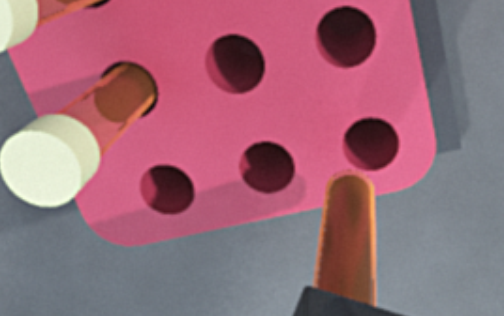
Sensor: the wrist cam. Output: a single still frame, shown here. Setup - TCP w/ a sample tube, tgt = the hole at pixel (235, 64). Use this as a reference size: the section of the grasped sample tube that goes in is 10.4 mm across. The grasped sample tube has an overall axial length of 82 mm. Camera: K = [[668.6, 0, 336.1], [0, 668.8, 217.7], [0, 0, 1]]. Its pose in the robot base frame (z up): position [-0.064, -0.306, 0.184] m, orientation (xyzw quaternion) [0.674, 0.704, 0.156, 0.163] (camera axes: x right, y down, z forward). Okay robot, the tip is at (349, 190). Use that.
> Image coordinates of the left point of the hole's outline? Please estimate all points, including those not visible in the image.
(205, 56)
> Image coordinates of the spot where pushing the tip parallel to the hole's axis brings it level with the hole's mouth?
(349, 170)
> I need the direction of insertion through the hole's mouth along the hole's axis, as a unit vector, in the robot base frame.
[0.00, 0.00, -1.00]
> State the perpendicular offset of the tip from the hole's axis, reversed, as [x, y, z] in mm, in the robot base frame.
[-22.9, -25.3, 0.0]
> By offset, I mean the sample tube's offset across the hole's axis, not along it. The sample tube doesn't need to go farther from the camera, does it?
No, it doesn't.
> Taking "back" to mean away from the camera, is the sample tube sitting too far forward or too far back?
too far back
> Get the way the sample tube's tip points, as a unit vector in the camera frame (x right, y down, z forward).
[0.04, -0.48, 0.88]
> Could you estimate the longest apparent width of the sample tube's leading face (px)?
44
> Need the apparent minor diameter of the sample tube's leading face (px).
39
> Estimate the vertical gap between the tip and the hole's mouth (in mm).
11
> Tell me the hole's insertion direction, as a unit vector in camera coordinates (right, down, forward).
[0.02, -0.44, 0.90]
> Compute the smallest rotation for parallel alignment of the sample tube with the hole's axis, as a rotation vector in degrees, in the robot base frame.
[-1, -3, 0]
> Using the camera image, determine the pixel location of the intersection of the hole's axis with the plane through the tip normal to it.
(226, 77)
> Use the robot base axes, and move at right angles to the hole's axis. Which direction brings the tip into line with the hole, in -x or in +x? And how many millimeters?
23 mm -x
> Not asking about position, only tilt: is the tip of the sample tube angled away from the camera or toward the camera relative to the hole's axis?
Toward
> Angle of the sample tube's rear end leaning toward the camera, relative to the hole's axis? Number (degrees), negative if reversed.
-3
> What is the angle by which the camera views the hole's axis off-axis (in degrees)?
16
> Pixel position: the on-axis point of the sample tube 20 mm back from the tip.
(347, 237)
